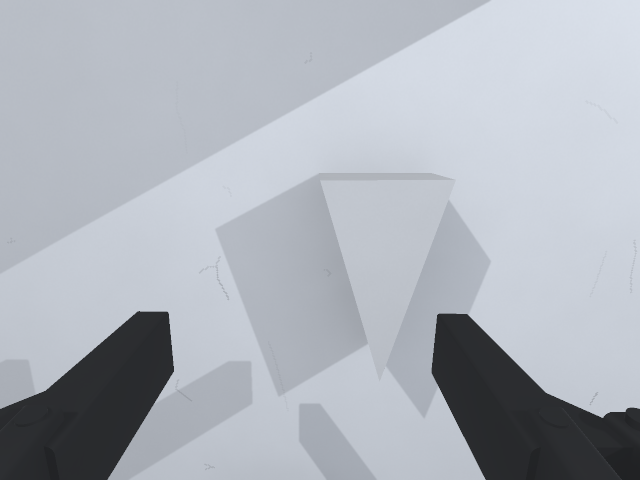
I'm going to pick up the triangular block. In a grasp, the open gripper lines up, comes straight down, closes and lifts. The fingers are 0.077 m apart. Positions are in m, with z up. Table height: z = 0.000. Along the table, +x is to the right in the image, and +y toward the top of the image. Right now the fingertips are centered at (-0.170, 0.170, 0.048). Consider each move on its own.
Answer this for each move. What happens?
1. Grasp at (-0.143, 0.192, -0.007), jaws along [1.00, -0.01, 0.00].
A finger hits the table on the way in.
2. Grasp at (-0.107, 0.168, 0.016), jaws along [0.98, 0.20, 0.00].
A finger hits the triangular block on the way in.
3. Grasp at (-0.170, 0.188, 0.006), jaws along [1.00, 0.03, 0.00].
A finger hits the triangular block on the way in.
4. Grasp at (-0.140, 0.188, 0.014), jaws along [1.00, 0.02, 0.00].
It's held firmly, and lifts cleanly.
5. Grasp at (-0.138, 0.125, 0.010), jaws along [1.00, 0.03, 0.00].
The fingers miss it, and close on air.
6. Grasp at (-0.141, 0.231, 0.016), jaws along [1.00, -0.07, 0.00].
The fingers miss it, and close on air.
